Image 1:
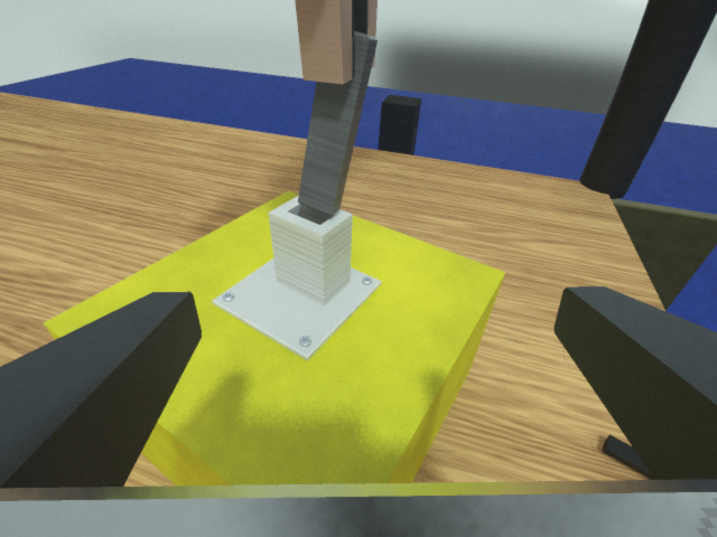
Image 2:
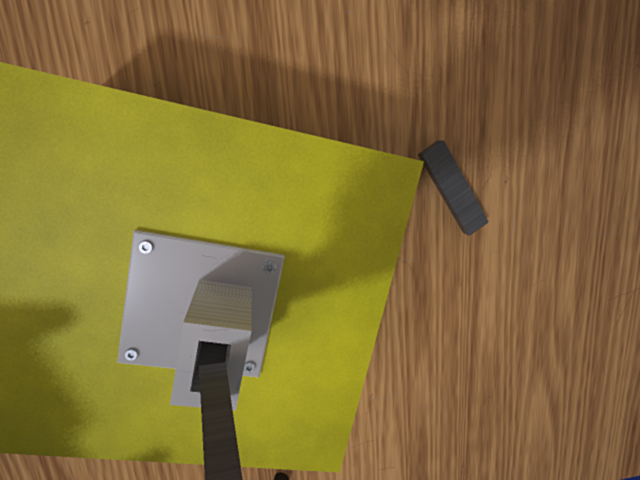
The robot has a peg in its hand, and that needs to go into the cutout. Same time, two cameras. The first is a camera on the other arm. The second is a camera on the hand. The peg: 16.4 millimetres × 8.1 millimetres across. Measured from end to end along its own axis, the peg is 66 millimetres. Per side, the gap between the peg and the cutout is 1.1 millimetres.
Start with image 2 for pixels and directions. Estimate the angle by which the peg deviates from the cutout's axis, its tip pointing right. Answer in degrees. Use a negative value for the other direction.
-10

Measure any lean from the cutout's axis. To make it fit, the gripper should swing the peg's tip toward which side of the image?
Right

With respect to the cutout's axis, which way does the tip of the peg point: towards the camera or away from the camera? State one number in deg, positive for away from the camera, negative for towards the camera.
-7

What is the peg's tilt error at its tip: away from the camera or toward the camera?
The tip is off by 7° toward the camera.

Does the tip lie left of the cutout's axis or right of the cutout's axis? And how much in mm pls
1.6 mm right

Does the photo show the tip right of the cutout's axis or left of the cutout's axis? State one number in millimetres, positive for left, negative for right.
-1.6

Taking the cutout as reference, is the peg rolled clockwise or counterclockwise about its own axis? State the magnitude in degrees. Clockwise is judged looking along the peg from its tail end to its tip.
11° counterclockwise

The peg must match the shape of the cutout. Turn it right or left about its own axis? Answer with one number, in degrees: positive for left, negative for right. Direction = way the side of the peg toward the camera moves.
-11

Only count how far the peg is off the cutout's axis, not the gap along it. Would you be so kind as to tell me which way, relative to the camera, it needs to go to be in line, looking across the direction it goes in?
Toward the camera

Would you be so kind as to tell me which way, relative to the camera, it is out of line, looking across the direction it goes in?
Away from the camera

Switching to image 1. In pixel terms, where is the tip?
(318, 207)

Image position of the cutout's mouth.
(310, 213)

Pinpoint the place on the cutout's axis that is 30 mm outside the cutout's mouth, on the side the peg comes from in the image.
(308, 146)

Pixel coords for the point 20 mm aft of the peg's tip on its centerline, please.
(327, 162)

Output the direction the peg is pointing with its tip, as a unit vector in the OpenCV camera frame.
[-0.23, 0.81, 0.54]

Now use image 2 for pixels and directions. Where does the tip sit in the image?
(212, 383)

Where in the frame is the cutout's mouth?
(210, 368)

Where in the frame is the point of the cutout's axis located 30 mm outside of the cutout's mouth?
(198, 432)

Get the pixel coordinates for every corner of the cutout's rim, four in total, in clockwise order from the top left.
(198, 340), (231, 344), (221, 394), (189, 391)

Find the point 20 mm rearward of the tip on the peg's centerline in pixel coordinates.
(217, 432)

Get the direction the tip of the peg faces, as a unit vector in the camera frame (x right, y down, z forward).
[-0.30, -0.37, 0.88]

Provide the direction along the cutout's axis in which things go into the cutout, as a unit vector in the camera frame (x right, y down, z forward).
[-0.16, -0.24, 0.96]

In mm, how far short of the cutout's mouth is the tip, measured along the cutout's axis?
3.3 mm

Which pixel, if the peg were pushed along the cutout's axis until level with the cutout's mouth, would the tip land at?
(213, 377)

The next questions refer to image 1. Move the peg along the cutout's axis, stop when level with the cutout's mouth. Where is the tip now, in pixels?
(318, 214)
